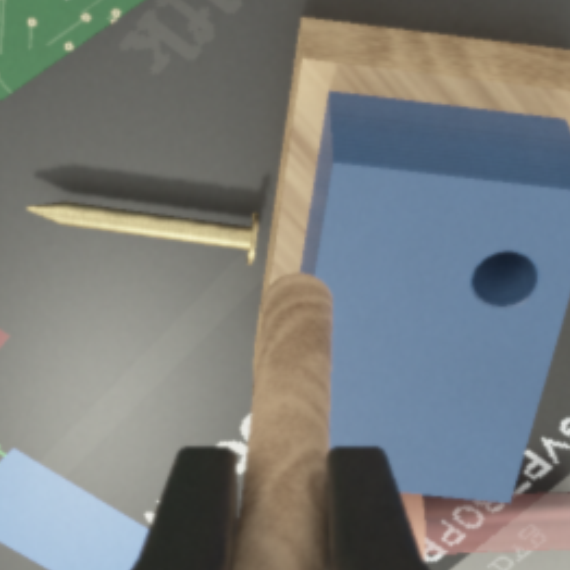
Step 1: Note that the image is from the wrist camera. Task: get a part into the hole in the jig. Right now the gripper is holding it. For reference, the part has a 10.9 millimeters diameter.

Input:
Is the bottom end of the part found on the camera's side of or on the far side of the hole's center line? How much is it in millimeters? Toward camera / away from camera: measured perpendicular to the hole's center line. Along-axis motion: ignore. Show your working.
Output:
Leading end at (298, 299), hole at (505, 280)
Gap along the axis ≈ 36.1 mm
Pushed straight in, it lands at (297, 190)
Its miss has a component of 120.7 px towards the camera
Scale that way ≈ 4.57 px/mm
Offset = 120.7 / 4.57 = 26.4 mm
Answer: camera's side, 26.4 mm
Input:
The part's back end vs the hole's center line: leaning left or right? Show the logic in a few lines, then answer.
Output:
Leading end at (298, 299)
50 mm back along its center line: (283, 517)
If it were straight, that would be at (302, 522)
The difference has a component of 17.5 px left
At about 8.02 px/mm, that's 17.5 / 8.02 = 2.2 mm
Its back end leans asin(2.2 / 50) = 3° that way, so its leading end points right
Answer: left
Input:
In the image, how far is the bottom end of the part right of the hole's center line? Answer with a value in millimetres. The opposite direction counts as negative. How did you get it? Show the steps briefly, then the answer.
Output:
Leading end at (298, 299), hole at (505, 280)
Gap along the axis ≈ 36.1 mm
Pushed straight in, it lands at (297, 190)
Its miss has a component of 191.4 px left
Scale that way ≈ 5.35 px/mm
Offset = 191.4 / 5.35 = 35.8 mm
Answer: -35.8
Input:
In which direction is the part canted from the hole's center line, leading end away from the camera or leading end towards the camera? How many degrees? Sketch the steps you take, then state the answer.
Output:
Leading end at (298, 299)
50 mm back along its center line: (283, 517)
If it were straight, that would be at (302, 522)
The difference has a component of 6.9 px towards the camera
At about 6.11 px/mm, that's 6.9 / 6.11 = 1.1 mm
Its back end leans asin(1.1 / 50) = 1° that way, so its leading end points away from the camera
Answer: away, 1 degree
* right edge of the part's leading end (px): (327, 295)
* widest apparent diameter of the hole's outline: 66 px
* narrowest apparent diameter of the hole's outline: 54 px
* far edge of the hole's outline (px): (508, 307)
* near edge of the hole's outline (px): (502, 253)
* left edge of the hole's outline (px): (472, 285)
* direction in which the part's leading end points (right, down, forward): [0.05, -0.49, 0.87]
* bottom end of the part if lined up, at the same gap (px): (538, 397)
